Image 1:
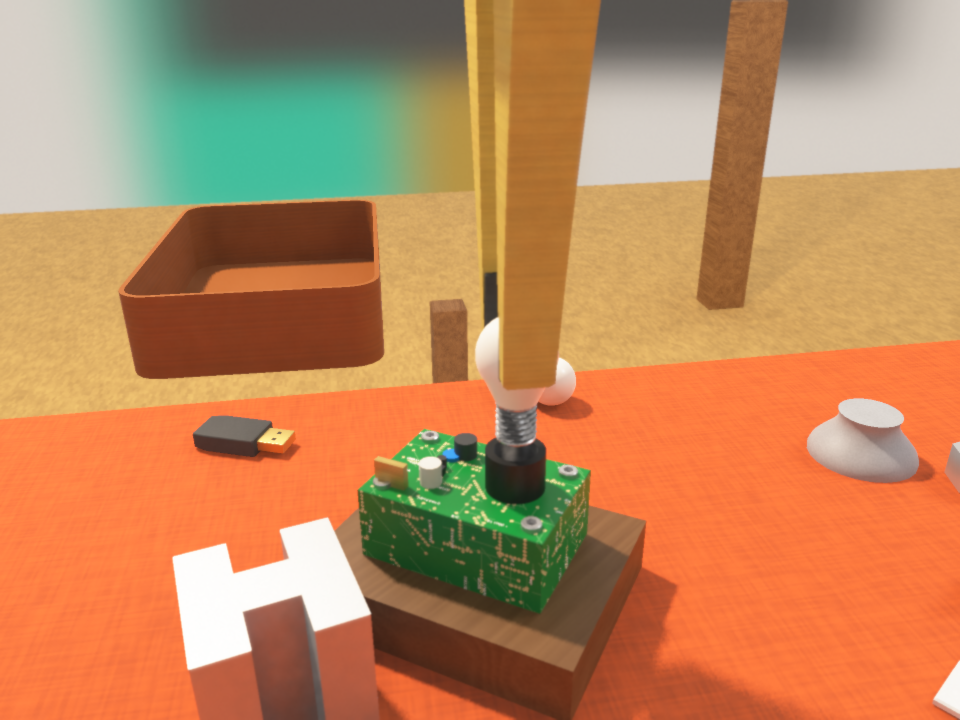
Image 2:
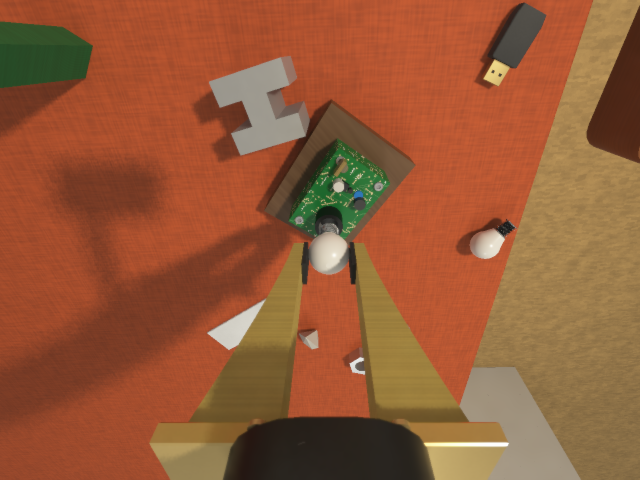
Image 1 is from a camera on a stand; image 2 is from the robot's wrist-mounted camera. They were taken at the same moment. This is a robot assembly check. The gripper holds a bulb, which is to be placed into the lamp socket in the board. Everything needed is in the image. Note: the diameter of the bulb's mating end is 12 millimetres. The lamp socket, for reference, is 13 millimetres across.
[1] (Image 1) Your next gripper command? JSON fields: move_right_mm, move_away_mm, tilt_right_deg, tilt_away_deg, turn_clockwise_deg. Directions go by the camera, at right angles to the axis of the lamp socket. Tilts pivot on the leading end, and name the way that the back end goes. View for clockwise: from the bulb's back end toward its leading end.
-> {"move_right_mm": 0.0, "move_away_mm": 0.0, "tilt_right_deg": 0, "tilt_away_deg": 0, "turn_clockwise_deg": 0}
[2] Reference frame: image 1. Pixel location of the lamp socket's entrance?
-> (515,449)
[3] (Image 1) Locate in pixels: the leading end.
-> (515,436)
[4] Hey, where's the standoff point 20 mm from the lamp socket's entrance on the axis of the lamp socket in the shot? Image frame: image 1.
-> (516,388)
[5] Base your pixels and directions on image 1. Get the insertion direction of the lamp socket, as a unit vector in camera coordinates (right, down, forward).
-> [0.01, 0.91, 0.42]
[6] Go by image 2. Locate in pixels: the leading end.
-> (328,230)
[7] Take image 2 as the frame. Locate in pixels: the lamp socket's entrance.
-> (328,227)
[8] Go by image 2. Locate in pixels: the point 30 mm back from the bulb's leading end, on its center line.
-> (328,257)
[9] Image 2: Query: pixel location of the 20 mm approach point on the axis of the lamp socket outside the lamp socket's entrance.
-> (328,244)
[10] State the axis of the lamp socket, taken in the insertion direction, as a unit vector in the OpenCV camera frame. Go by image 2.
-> [0.00, -0.53, 0.85]
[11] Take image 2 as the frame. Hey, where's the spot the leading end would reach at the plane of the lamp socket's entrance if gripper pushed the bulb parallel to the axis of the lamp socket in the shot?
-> (328,227)
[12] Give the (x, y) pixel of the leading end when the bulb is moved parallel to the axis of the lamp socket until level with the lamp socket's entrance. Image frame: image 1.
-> (515,449)
